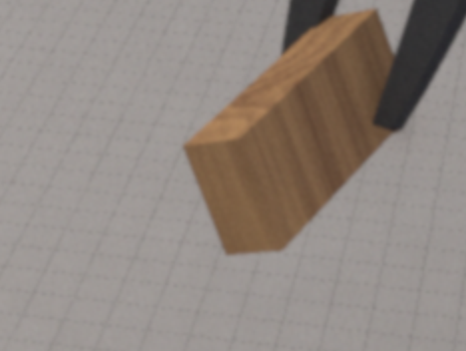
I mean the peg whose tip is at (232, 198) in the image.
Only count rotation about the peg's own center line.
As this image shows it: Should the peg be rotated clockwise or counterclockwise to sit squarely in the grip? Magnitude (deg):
23° clockwise
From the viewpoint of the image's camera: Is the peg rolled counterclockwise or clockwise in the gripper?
Counterclockwise
